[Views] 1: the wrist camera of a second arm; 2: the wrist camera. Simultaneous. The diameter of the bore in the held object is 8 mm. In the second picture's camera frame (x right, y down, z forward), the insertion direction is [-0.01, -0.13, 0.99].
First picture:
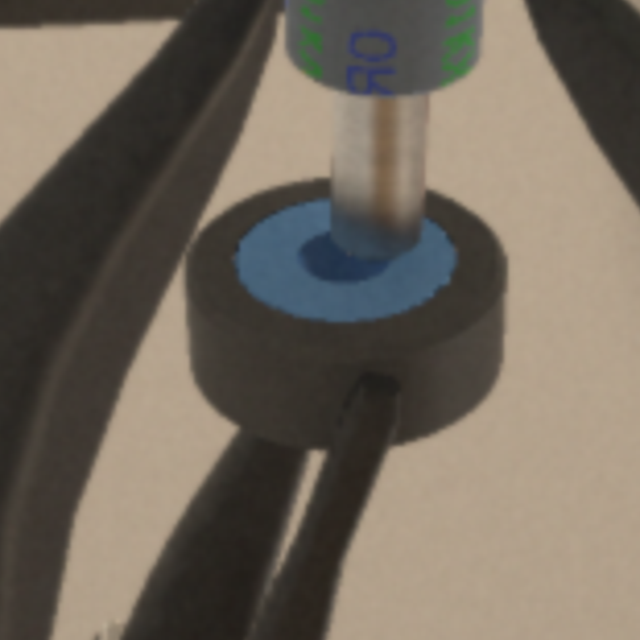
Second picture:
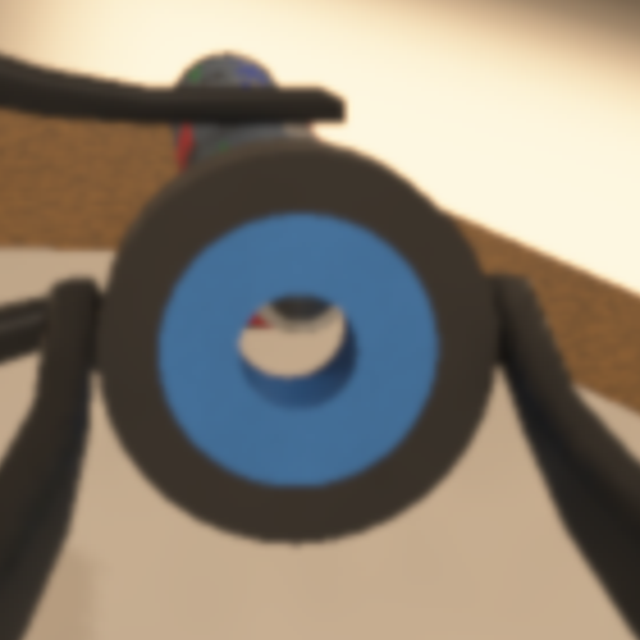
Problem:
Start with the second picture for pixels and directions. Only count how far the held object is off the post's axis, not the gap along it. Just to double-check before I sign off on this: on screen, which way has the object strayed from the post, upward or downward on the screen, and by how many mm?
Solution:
Downward, 2.5 mm

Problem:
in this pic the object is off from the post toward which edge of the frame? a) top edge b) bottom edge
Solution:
b

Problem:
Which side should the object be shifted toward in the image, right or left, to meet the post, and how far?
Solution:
Right, 1.0 mm

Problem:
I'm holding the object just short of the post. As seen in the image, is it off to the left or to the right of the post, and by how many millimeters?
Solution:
To the left, 1.0 mm

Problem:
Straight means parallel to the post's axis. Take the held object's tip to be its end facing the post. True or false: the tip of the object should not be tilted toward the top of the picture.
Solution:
False

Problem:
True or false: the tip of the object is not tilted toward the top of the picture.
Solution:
True
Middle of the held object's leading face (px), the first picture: (345,255)
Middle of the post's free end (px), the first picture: (375,243)
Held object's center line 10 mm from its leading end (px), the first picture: (346,348)
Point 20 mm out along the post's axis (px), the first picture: (367,419)
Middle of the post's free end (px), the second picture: (302,286)
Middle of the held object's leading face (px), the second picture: (288,322)
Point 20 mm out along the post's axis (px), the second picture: (331,354)
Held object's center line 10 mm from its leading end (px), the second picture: (298,351)
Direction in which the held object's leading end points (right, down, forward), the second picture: [0.01, -0.09, 1.00]
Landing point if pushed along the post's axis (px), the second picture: (288,320)
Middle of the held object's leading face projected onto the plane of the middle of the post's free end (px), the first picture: (345,250)
